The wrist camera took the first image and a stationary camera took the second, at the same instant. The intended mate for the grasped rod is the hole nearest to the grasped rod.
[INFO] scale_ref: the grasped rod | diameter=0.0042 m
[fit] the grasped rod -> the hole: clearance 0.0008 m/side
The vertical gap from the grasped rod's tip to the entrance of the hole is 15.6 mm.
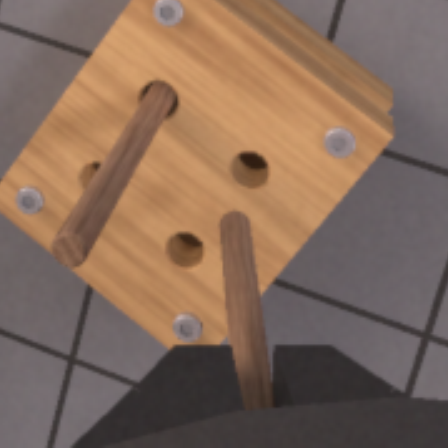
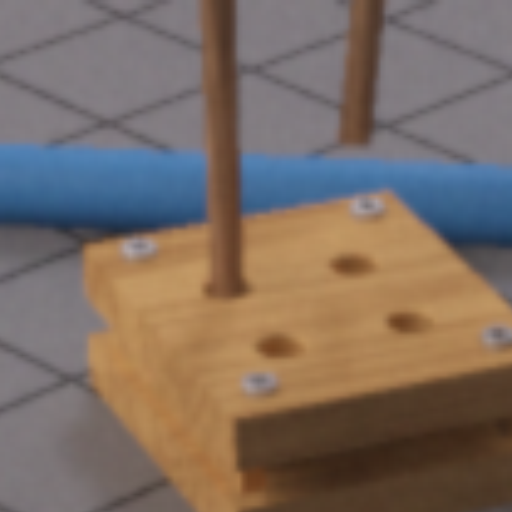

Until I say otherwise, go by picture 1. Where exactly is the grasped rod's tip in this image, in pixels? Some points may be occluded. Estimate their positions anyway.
(234, 224)
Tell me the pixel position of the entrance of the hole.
(249, 171)
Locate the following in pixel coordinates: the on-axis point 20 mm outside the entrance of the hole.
(228, 240)
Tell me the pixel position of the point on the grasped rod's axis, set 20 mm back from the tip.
(244, 314)
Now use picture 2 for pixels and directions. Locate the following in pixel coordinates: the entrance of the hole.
(354, 264)
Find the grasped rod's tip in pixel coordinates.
(354, 144)
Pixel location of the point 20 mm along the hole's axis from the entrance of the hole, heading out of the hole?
(352, 109)
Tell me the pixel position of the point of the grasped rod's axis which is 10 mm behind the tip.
(362, 60)
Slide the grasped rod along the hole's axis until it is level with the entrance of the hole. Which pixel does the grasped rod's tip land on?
(355, 264)
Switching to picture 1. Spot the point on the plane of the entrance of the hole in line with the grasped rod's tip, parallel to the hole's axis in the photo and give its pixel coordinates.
(250, 171)
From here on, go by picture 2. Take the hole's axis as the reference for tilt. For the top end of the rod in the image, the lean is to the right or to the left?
right
